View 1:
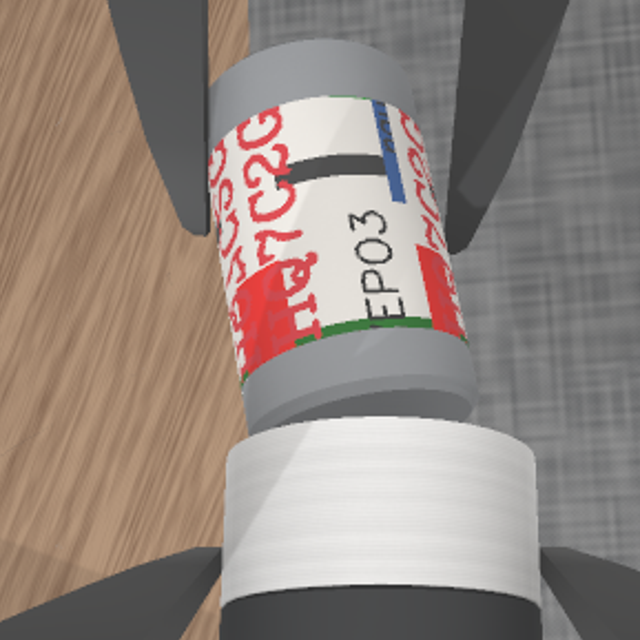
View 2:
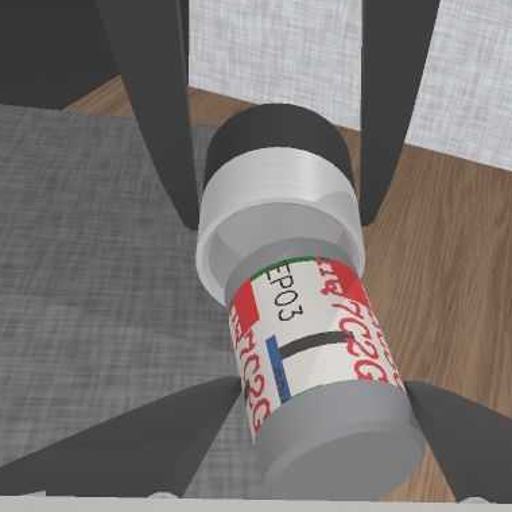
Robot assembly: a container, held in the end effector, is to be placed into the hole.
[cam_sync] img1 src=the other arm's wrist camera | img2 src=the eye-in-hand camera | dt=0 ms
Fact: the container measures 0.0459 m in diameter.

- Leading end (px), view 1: (366, 429)
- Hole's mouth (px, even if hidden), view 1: (380, 465)
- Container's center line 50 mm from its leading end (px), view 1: (323, 205)
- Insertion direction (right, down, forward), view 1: [0.00, 0.96, -0.27]
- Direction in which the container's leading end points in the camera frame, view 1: [0.18, 0.95, -0.26]
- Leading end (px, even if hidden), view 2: (290, 285)
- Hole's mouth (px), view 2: (281, 265)
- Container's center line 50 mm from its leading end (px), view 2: (326, 402)
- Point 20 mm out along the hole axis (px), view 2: (282, 307)
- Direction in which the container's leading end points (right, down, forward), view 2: [-0.27, -0.73, 0.63]
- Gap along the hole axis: 7.9 mm
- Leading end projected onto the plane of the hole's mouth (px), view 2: (289, 269)
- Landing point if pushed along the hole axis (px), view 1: (366, 468)

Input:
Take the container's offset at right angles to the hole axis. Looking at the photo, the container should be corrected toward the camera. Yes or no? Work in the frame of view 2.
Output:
Yes

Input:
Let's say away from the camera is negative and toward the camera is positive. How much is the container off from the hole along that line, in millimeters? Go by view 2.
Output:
-2.2 mm

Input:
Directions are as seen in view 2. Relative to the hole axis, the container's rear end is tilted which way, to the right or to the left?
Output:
Right

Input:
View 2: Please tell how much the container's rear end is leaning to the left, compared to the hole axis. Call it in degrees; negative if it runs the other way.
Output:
-11

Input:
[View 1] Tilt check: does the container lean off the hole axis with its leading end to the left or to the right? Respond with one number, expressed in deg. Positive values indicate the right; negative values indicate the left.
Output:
11

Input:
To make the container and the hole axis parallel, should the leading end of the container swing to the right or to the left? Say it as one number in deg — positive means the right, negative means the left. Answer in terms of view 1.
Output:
-11
